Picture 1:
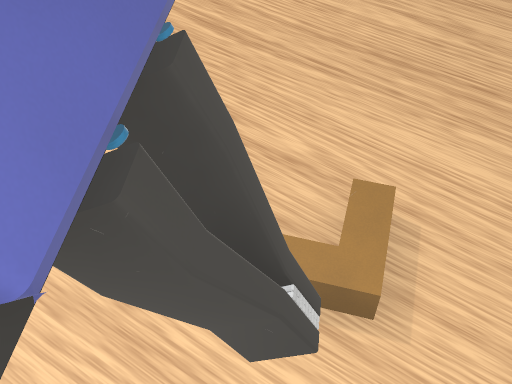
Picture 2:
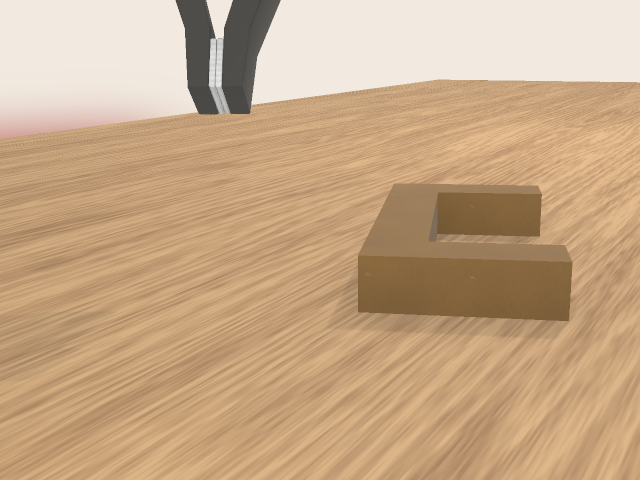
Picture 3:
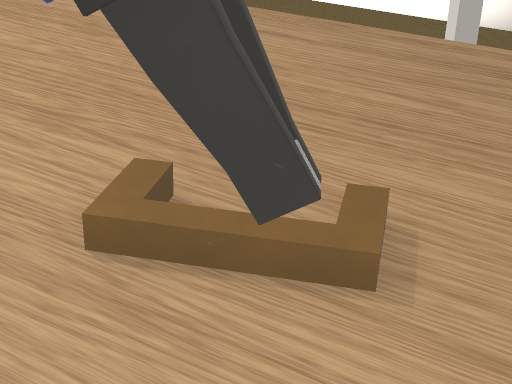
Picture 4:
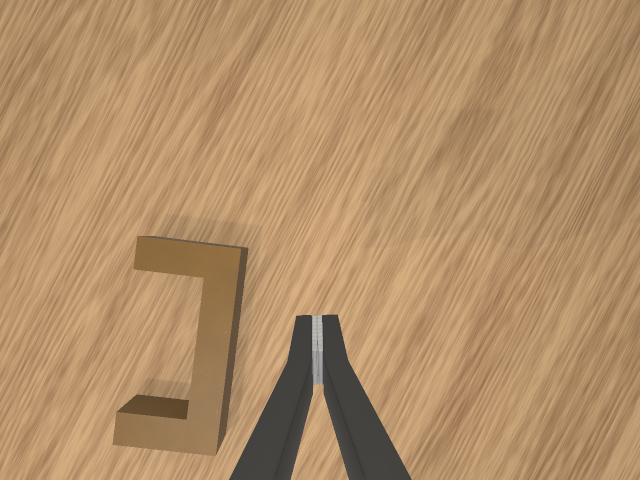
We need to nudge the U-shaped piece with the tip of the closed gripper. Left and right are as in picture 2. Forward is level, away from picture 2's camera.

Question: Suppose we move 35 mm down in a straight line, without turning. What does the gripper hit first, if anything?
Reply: Nothing
